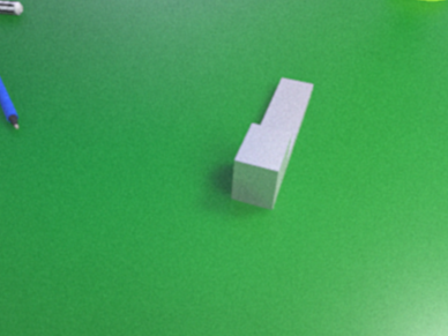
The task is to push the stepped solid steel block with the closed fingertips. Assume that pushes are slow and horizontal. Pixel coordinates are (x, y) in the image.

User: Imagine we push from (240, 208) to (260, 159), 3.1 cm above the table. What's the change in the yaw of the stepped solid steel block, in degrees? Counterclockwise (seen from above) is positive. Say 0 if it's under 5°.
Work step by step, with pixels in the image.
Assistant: In the image, it goes mostly up.
The center of mass is at (272, 143). Projected to the push's height, it's at (274, 125).
The push's line passes through the center of mass.
Pushing up, through the center of mass, slides it with almost no turn.
Answer: 0
